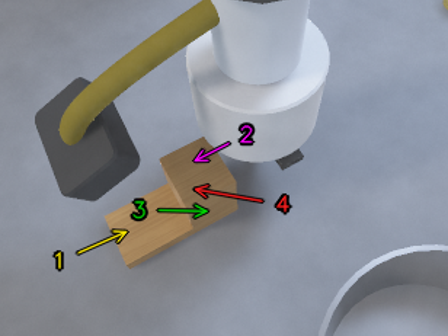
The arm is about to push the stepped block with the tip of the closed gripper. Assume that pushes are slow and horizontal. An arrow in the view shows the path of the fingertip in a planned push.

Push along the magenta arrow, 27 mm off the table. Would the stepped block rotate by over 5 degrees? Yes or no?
Yes
